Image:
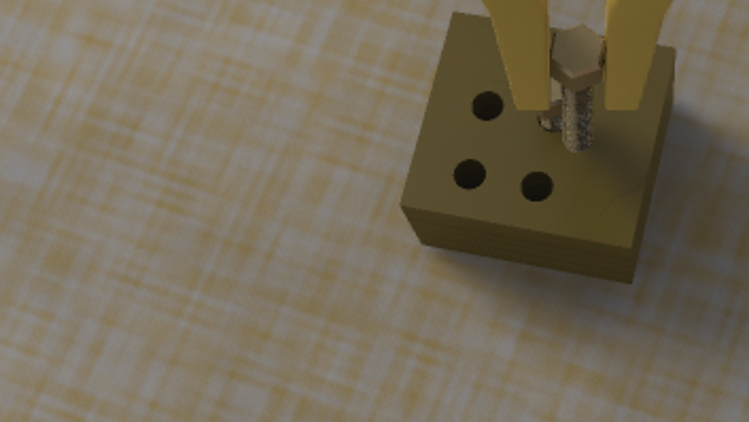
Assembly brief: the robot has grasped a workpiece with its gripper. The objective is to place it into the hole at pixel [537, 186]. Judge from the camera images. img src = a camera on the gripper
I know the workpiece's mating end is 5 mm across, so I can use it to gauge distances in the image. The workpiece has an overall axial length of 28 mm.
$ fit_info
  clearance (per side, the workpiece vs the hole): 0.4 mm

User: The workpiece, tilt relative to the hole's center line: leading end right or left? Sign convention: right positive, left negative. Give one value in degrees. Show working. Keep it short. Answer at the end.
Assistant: Leading end at (578, 140)
20 mm back along its center line: (577, 77)
If it were straight, that would be at (569, 78)
The difference has a component of 7.6 px right
At about 6.64 px/mm, that's 7.6 / 6.64 = 1.1 mm
Its upper end leans asin(1.1 / 20) = 3° that way, so its leading end points left
Final answer: -3
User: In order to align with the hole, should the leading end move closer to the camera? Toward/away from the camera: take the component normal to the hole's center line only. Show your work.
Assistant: Leading end at (578, 140), hole at (537, 186)
Gap along the axis ≈ 6.1 mm
Pushed straight in, it lands at (580, 156)
Its miss has a component of 21.3 px farther from the camera
Scale that way ≈ 5.26 px/mm
Offset = 21.3 / 5.26 = 4.0 mm
Final answer: Yes
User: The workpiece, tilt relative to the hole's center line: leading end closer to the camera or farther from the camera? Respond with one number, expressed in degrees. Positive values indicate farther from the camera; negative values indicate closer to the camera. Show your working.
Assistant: If it were straight, the workpiece would be seen about 27° from end-on
It's seen about 27° from end-on
Its upper end leans 27 - 27 = 0°
Final answer: 0
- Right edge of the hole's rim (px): (553, 183)
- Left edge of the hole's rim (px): (520, 189)
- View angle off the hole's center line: 25 degrees
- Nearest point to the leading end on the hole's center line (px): (533, 171)
